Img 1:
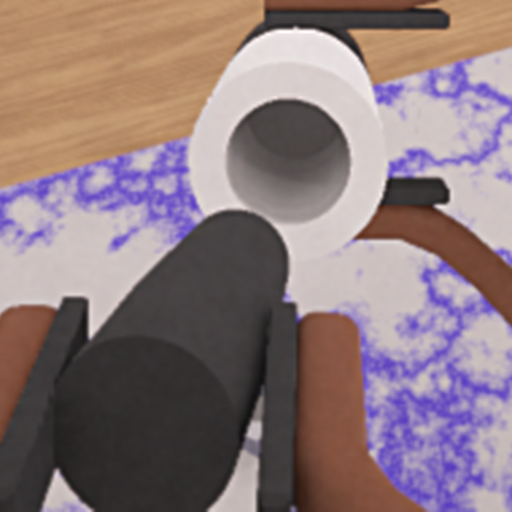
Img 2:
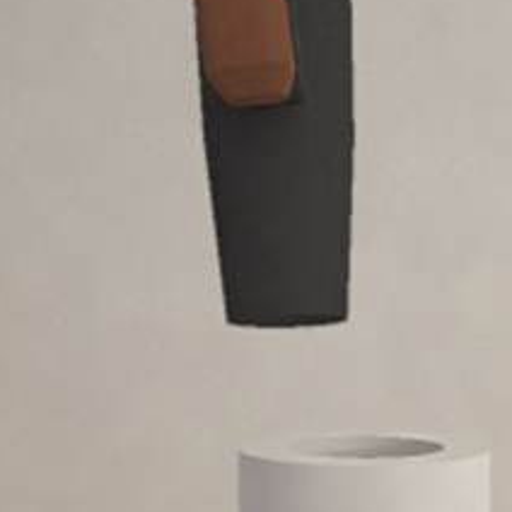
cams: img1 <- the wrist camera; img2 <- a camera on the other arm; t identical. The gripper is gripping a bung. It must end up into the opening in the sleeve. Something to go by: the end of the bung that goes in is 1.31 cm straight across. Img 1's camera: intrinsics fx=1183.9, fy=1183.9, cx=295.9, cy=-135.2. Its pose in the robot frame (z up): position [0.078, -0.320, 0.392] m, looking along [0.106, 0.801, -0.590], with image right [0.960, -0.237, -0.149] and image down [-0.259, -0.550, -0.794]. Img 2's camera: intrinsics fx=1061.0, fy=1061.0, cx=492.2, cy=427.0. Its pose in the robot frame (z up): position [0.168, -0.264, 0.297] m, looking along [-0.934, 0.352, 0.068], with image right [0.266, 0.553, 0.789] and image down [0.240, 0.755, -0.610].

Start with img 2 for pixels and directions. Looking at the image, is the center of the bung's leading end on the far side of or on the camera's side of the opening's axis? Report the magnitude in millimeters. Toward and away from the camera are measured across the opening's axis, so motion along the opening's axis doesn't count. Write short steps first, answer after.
Img 2: leading end at [287, 321], opening at [365, 446]
Img 1: leading end at [236, 262], opening at [288, 161]
Let g be the gap along the axis, d the offset away from img 2's camera, and s the offset to the right in img 2
s ≈ -6.6 mm
In img 2 it looks 10.9 mm out along the axis: 0.99 g + 0.14 d + 0.01 s = 10.9
In img 1 it looks -3.6 mm across the axis (right is positive): -0.96 d - 0.28 s = -3.6
Solving: g = 10.3 mm, d = 5.7 mm
Answer: far side, 5.7 mm
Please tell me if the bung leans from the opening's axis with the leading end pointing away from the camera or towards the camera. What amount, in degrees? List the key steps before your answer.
If it were straight, the bung would be seen about 89° from end-on
It's seen about 97° from end-on
Its back end leans 97 - 89 = 8° away from the camera, so its leading end points towards the camera
Answer: towards, 8 degrees
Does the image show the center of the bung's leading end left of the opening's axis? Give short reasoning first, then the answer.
Leading end at [287, 321], opening at [365, 446]
Gap along the axis ≈ 10.2 mm
Pushed straight in, it lands at [288, 437]
Its miss has a component of 77.7 px left
Scale that way ≈ 11.72 px/mm
Offset = 77.7 / 11.72 = 6.6 mm
Answer: yes
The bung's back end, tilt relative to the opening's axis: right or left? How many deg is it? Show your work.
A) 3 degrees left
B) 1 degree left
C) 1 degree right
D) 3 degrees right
Leading end at [287, 321]
10 mm back along its center line: [282, 207]
If it were straight, that would be at [287, 204]
The difference has a component of 5.5 px left
At about 11.73 px/mm, that's 5.5 / 11.73 = 0.5 mm
Its back end leans asin(0.5 / 10) = 3° that way, so its leading end points right
Answer: A
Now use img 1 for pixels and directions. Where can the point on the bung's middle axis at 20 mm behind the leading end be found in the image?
[185, 355]
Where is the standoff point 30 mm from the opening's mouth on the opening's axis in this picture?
[276, 245]
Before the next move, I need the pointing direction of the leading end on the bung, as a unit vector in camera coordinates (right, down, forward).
[0.16, -0.04, 0.99]
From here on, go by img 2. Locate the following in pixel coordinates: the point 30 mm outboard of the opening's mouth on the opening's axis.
[368, 79]
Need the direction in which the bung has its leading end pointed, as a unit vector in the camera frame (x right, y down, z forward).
[0.05, 1.00, -0.01]
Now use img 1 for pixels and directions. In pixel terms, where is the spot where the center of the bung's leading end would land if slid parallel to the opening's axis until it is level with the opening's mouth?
[243, 232]
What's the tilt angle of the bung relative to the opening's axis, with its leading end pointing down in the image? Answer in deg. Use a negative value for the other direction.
-4
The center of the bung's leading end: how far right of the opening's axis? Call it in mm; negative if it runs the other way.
-4.6
